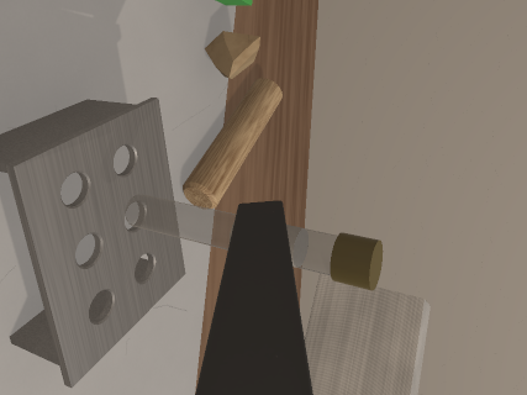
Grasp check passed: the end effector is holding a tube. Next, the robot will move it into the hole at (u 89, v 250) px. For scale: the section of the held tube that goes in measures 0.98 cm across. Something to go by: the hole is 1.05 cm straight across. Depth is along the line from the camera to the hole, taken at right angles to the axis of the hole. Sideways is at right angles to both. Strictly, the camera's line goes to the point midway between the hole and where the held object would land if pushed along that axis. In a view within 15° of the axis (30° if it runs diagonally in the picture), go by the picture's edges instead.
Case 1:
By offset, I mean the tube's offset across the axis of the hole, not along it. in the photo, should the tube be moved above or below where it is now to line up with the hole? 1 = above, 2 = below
2

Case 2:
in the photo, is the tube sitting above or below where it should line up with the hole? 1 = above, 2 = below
1

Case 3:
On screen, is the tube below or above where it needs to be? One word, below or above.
above
